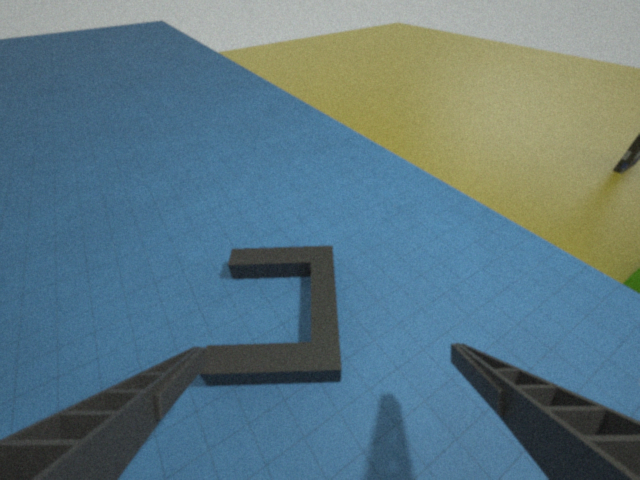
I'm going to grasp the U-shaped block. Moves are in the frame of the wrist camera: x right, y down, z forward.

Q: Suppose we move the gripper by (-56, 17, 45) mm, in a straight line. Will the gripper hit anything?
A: Yes

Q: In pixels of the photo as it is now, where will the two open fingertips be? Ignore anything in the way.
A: (140, 354) and (322, 352)

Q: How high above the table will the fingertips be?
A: 8 mm

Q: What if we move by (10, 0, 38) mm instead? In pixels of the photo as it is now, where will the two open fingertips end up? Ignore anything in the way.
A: (248, 330) and (438, 327)

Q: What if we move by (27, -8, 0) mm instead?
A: (267, 338) and (512, 335)
